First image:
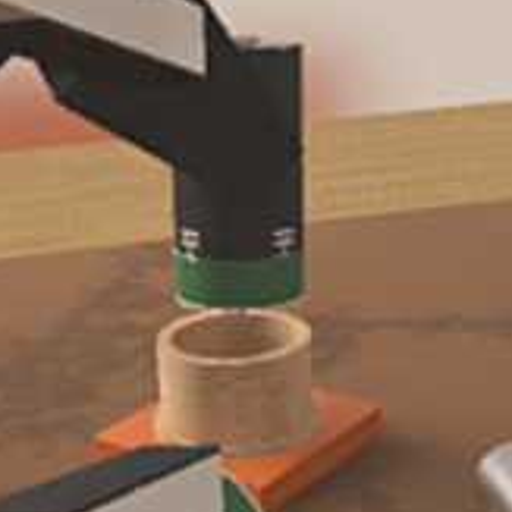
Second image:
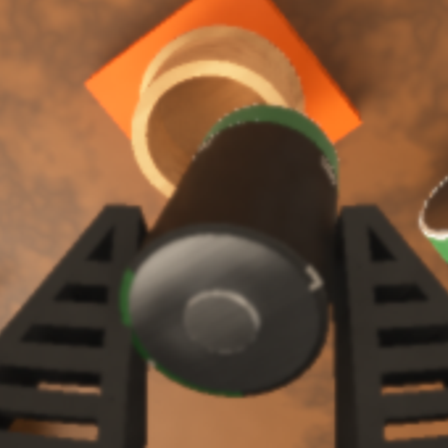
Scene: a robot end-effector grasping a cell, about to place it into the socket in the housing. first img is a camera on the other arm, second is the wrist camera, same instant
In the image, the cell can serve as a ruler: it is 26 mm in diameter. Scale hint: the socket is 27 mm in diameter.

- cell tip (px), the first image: (240, 296)
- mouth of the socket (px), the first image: (233, 335)
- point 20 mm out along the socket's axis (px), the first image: (227, 245)
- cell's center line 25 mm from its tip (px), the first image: (238, 173)
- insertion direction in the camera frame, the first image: [0.06, 0.95, 0.32]
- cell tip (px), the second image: (267, 170)
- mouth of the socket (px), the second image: (212, 139)
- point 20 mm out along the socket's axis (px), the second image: (200, 183)
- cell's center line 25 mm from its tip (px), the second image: (249, 230)
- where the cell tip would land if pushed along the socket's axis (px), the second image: (270, 144)
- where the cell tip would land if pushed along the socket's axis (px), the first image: (244, 354)

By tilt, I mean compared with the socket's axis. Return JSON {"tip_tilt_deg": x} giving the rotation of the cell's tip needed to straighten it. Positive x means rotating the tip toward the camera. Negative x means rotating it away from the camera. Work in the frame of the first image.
{"tip_tilt_deg": -5}

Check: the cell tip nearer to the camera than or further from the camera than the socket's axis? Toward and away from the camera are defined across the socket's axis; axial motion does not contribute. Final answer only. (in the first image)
nearer

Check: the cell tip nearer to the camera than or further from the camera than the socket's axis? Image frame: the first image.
nearer

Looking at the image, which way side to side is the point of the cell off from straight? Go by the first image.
Left

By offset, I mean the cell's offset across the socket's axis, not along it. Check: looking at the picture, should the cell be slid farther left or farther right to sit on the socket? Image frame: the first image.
Farther left

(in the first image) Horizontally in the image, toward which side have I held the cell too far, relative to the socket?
The right.
